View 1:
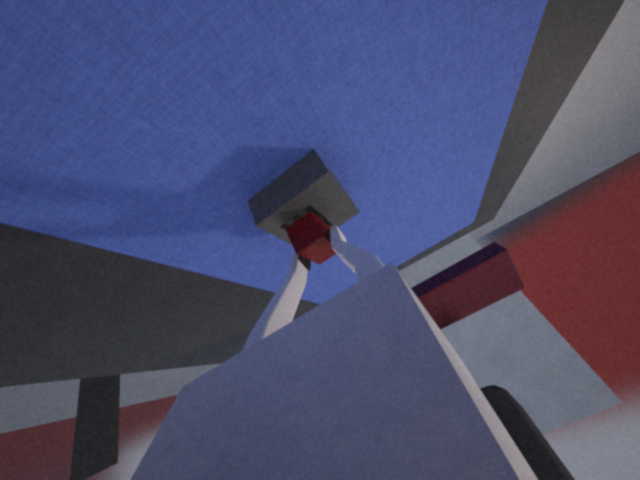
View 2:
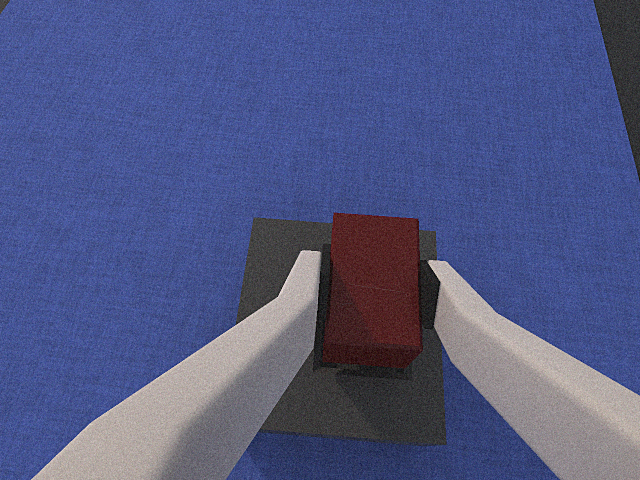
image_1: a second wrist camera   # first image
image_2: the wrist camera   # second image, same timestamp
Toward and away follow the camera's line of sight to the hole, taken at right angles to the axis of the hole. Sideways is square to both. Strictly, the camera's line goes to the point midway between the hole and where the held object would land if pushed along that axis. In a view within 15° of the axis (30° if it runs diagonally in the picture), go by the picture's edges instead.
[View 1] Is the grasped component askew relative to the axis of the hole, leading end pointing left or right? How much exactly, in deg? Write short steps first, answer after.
Leading end at (309, 227)
20 mm back along its center line: (320, 249)
If it were straight, that would be at (319, 249)
The difference has a component of 0.2 px right
At about 1.43 px/mm, that's 0.2 / 1.43 = 0.1 mm
Its back end leans asin(0.1 / 20) = 0° that way
=> 0 degrees

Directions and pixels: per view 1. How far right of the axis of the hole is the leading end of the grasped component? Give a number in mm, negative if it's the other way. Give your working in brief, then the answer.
Leading end at (309, 227), hole at (308, 225)
Gap along the axis ≈ 1.9 mm
Pushed straight in, it lands at (308, 225)
Its miss has a component of 0.0 px left
Scale that way ≈ 1.34 px/mm
Offset = 0.0 / 1.34 = 0.0 mm
=> 0.0

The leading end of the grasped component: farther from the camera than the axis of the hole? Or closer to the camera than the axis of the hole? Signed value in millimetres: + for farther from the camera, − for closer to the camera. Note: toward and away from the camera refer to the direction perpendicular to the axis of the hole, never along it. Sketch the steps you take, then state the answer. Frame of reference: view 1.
View 1: leading end at (309, 227), hole at (308, 225)
View 2: leading end at (365, 304), hole at (364, 307)
Let g be the gap along the axis, d the offset away from view 1's camera, and s the offset to the right in view 1
s ≈ 0.0 mm
In view 1 it looks 1.6 mm out along the axis: 0.84 g + 0.55 d = 1.6
In view 2 it looks 0.6 mm out along the axis: 0.33 g + 0.95 d - 0.01 s = 0.6
Solving: g = 1.9 mm, d = 0.0 mm
=> 0.0
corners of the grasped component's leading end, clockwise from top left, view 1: (286, 228), (309, 211), (329, 227), (308, 241)
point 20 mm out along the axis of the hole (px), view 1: (318, 247)
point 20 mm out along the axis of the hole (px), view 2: (373, 282)
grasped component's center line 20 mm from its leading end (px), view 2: (373, 278)
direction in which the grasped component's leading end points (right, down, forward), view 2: [-0.01, 0.45, 0.89]
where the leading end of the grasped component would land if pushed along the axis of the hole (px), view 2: (364, 307)
